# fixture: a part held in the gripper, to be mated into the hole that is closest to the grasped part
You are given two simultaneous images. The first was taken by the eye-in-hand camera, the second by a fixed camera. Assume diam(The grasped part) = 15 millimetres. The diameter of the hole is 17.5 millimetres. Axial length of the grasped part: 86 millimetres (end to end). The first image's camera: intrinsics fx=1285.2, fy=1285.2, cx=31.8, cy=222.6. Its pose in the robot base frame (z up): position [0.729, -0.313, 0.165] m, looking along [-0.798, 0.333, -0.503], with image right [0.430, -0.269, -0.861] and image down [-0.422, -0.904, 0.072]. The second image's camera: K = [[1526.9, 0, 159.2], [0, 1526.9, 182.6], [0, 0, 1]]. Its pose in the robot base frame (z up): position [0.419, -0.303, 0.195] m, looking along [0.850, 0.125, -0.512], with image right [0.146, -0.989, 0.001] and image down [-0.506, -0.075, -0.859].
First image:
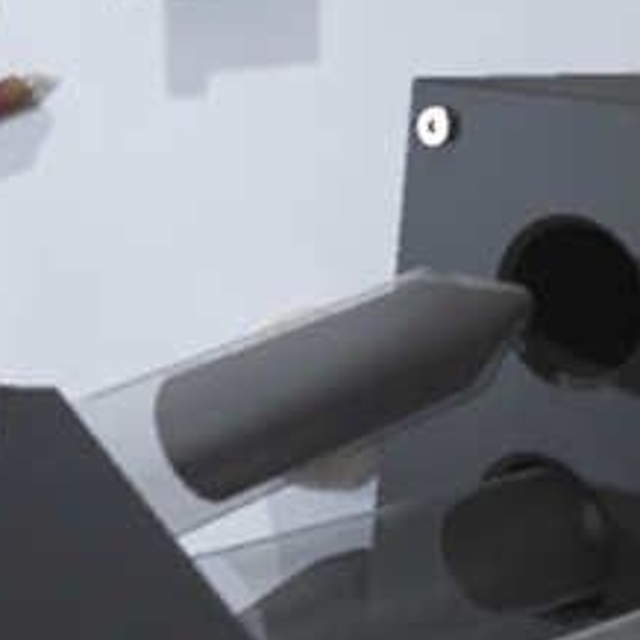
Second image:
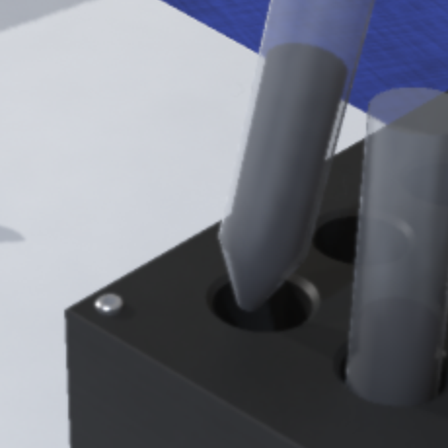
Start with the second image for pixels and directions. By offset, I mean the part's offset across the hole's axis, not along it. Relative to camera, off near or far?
Near
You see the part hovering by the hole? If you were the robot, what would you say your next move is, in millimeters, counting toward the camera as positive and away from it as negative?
-4.4 mm
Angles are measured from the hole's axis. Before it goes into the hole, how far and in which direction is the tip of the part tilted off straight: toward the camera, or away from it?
4° away from the camera
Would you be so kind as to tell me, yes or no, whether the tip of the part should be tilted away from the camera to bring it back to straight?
No
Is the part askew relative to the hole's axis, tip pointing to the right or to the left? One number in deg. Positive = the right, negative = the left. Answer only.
-9
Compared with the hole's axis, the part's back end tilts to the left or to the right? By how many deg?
Right, 9 deg
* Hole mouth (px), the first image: (567, 302)
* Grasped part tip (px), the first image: (519, 301)
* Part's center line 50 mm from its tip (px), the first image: (180, 445)
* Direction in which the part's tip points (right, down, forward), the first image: [0.83, -0.24, 0.50]
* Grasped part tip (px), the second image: (248, 304)
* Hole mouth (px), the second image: (262, 298)
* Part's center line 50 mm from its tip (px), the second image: (309, 53)
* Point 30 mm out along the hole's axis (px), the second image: (269, 148)
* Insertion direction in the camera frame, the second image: [0.00, 0.86, 0.51]
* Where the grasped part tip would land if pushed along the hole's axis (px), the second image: (248, 312)
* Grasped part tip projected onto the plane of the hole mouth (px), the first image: (529, 300)
